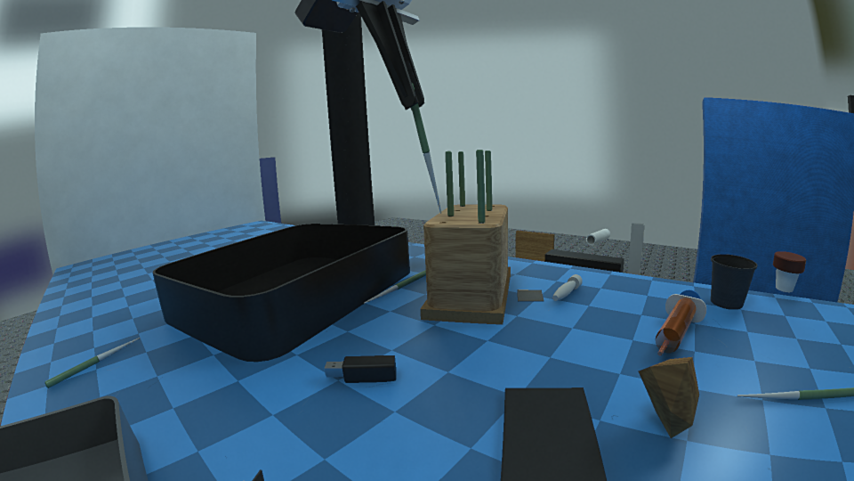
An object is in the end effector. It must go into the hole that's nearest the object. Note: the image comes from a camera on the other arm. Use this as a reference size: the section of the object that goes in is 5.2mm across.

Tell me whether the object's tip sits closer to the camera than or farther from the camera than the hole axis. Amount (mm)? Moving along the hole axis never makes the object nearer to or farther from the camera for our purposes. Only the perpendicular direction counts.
Can't tell exactly from this view: probably between 10.0 mm closer and 8.0 mm farther. A closer look or another angle would help.
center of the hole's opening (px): (443, 222)
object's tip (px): (441, 213)
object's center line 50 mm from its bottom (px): (425, 149)
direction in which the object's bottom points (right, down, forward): [0.24, 0.95, 0.19]
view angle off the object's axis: 82°
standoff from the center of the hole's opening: 8.2 mm
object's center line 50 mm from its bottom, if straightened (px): (438, 147)
